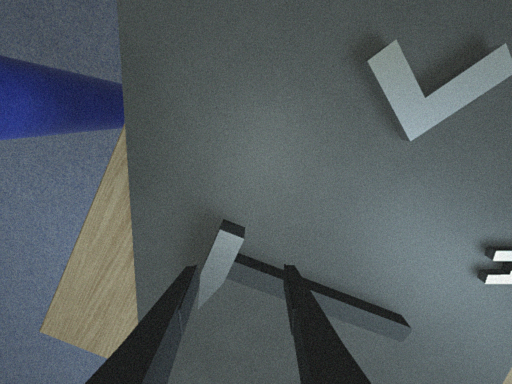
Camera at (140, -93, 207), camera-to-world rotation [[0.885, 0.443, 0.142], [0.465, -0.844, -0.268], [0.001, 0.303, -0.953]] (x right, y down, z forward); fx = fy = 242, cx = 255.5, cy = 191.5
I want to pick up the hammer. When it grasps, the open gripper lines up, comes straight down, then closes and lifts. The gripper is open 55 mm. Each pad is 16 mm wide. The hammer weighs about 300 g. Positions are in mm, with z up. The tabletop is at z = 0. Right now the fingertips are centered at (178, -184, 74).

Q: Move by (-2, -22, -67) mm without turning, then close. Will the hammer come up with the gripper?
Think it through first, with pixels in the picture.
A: Open fingertips: (203, 246) and (262, 246)
Their height above the table: 7 mm
Way in: clear.
The fingers overlap it by 15 mm from their tips.
Width at the pads: 31 mm
Once gripped, the pads press on it head-on.
Weight: about 300 g
Center of mass: (233, 264), 19 mm horizontally from the middle of where it's gripped
The pads can hold that.
Answer: Yes.
